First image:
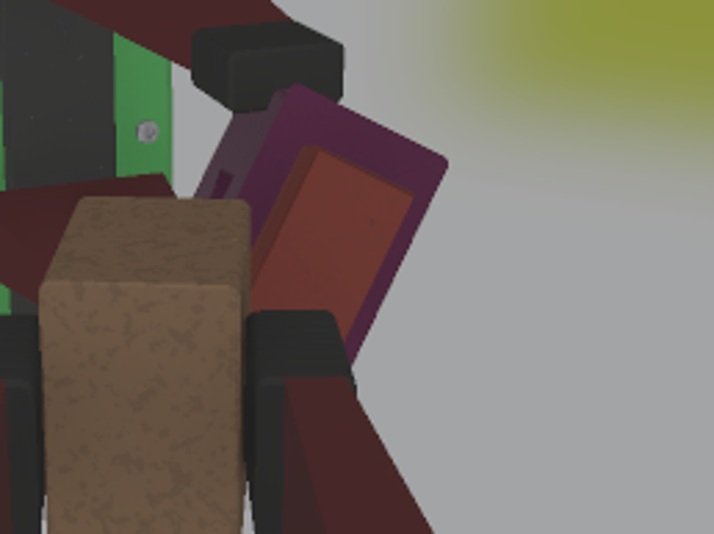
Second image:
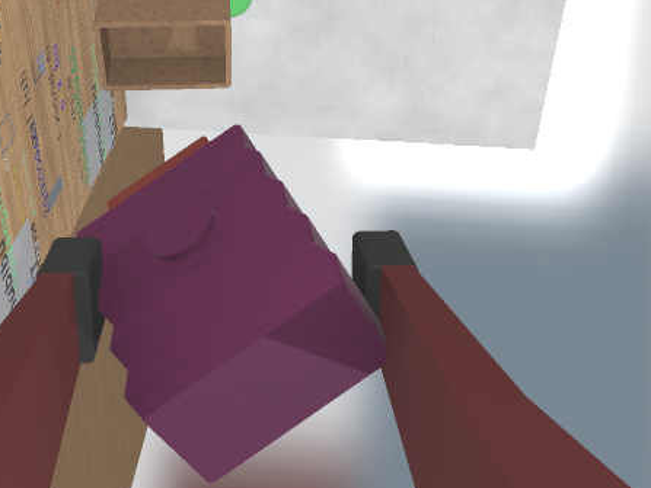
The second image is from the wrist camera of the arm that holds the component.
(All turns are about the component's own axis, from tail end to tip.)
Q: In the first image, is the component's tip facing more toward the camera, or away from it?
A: Toward
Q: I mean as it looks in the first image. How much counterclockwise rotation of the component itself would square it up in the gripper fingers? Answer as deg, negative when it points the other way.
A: 29
